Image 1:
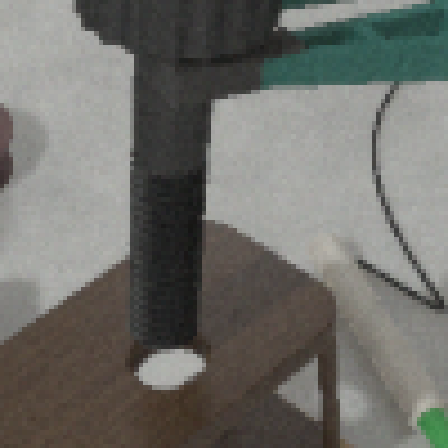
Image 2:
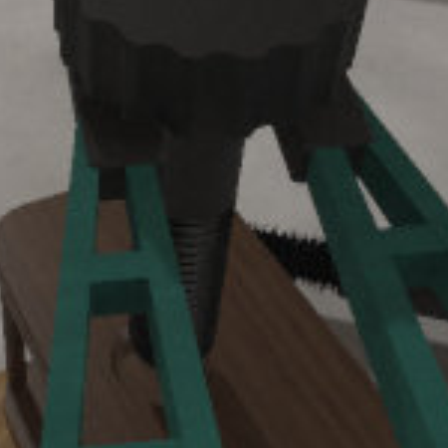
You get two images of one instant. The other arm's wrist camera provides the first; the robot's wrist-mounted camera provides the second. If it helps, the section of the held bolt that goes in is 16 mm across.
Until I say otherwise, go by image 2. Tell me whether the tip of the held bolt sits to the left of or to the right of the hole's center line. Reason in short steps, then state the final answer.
Leading end at (170,335), hole at (161,360)
Gap along the axis ≈ 7.6 mm
Pushed straight in, it lands at (169,361)
Its miss has a component of 8.1 px to the right
Scale that way ≈ 5.39 px/mm
Offset = 8.1 / 5.39 = 1.5 mm
Answer: right
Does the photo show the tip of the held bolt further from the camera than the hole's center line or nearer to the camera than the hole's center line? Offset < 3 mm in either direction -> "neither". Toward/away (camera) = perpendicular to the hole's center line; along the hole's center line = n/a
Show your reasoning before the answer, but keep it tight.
Image 2: leading end at (170,335), hole at (161,360)
Image 1: leading end at (163,328), hole at (168,356)
Let g be the gap along the axis, d the offset away from image 2's camera, and s the offset to the right in image 2
s ≈ 1.5 mm
In image 2 it looks 4.5 mm out along the axis: 0.6 g + 0.8 d = 4.5
In image 1 it looks -0.1 mm across the axis (right is positive): -1.0 d - 0.07 s = -0.1
Solving: g = 7.5 mm, d = 0.0 mm
Answer: neither
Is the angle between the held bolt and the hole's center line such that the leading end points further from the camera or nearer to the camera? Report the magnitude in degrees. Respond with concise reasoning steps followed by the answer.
If it were straight, the held bolt would be seen about 38° from end-on
It's seen about 29° from end-on
Its back end leans 38 - 29 = 9° nearer to the camera, so its leading end points further from the camera
Answer: further, 9°
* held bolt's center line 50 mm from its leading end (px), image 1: (170,141)
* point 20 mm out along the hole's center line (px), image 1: (157,293)
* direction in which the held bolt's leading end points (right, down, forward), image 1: [-0.14, 0.76, 0.64]
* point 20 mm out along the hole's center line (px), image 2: (164,289)
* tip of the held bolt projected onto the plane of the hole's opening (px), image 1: (167,352)
